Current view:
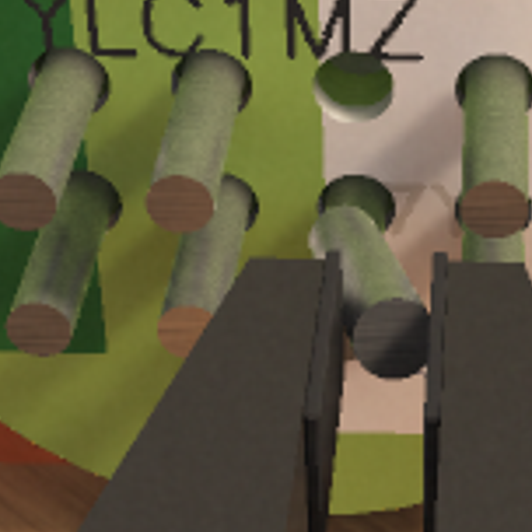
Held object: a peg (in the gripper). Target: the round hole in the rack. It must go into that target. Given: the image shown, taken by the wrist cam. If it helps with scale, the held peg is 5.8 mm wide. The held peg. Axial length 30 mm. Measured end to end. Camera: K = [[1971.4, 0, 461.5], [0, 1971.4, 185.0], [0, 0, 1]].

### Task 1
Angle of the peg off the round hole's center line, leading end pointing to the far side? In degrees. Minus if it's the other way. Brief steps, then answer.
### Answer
Leading end at (344, 239)
30 mm back along its center line: (394, 338)
If it were straight, that would be at (313, 476)
The difference has a component of 125.5 px to the near side
At about 11.54 px/mm, that's 125.5 / 11.54 = 10.9 mm
Its back end leans asin(10.9 / 30) = 21° that way, so its leading end points to the far side
Answer: 21
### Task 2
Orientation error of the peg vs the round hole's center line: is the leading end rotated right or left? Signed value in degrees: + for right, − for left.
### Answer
-8
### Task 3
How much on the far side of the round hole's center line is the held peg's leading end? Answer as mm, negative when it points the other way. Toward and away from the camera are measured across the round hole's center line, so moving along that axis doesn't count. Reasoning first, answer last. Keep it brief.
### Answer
Leading end at (344, 239), round hole at (353, 87)
Gap along the axis ≈ 24.2 mm
Pushed straight in, it lands at (362, 96)
Its miss has a component of 8.1 px to the far side
Scale that way ≈ 9.43 px/mm
Offset = 8.1 / 9.43 = 0.9 mm
Answer: 0.9
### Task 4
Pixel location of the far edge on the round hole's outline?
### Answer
(349, 122)
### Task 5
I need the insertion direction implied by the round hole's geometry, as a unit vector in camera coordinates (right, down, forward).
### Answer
[0.02, -0.52, 0.85]
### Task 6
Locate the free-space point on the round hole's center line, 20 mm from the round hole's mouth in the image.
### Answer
(337, 202)
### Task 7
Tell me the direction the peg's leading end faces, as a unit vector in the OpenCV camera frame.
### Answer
[-0.17, -0.20, 0.97]
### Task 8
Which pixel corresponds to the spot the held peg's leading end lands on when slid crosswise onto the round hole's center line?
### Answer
(334, 229)
